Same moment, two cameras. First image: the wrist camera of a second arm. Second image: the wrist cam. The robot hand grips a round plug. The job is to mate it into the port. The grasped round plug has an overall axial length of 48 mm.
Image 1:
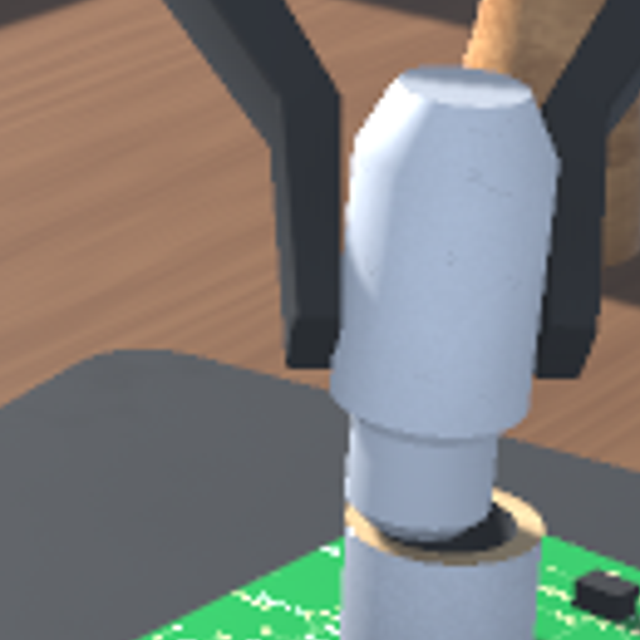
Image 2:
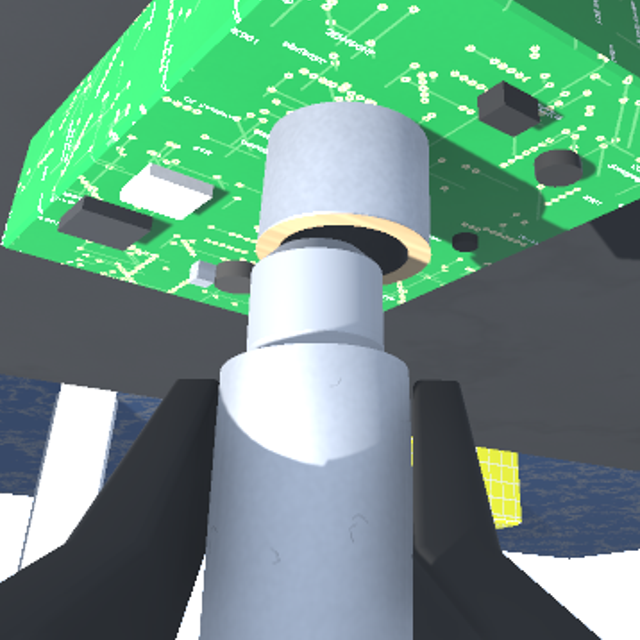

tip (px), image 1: (414, 518)
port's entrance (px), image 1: (444, 521)
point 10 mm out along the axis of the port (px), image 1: (450, 434)
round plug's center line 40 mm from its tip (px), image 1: (455, 161)
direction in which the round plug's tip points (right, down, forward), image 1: [-0.06, 0.94, 0.32]
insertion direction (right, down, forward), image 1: [-0.02, 0.95, 0.32]
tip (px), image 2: (317, 257)
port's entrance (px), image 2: (343, 253)
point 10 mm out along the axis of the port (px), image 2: (339, 335)
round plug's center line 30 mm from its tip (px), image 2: (312, 533)
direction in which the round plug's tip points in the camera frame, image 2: [-0.03, -0.84, 0.55]
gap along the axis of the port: 0.4 mm
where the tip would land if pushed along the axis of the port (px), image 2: (317, 254)
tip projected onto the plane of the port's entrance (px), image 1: (414, 521)
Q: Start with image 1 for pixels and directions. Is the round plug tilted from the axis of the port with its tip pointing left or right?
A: left
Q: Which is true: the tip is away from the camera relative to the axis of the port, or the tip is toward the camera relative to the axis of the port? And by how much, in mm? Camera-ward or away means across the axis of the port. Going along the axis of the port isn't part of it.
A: toward, 0.6 mm
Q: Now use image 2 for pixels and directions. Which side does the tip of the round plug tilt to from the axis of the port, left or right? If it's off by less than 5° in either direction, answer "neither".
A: neither
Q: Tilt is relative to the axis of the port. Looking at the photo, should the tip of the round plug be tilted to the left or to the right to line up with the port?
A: To the right.
